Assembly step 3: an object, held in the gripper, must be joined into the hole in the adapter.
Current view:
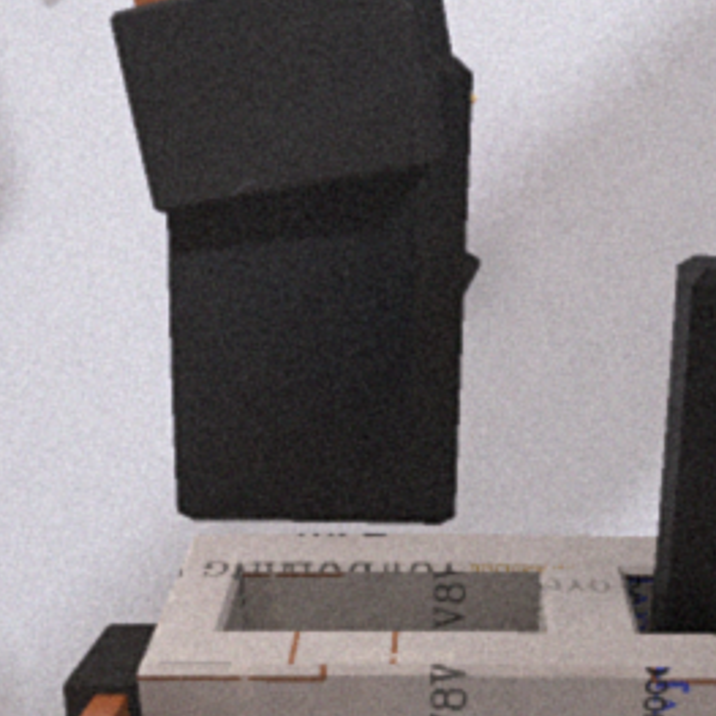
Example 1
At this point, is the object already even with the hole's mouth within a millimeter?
no
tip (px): (318, 511)
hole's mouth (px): (387, 595)

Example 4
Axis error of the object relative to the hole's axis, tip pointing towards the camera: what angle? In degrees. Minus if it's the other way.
+2.7

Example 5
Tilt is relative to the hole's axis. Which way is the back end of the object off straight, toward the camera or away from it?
Away from the camera, by 2.7°.

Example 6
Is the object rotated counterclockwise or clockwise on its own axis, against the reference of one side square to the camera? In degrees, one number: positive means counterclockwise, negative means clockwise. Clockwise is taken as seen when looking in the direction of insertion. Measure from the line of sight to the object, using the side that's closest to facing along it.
-4.8

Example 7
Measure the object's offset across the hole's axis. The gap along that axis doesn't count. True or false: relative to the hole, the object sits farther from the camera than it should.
False

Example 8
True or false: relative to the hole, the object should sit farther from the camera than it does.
True
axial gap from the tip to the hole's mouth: 9.7 mm

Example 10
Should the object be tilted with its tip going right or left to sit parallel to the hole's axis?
right

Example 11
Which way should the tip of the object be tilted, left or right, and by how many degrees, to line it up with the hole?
Right, 1.8 degrees
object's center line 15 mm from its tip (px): (318, 356)
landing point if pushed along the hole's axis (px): (322, 603)

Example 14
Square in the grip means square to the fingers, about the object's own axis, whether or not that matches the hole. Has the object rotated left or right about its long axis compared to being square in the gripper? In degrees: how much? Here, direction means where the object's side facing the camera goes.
5.1 degrees right
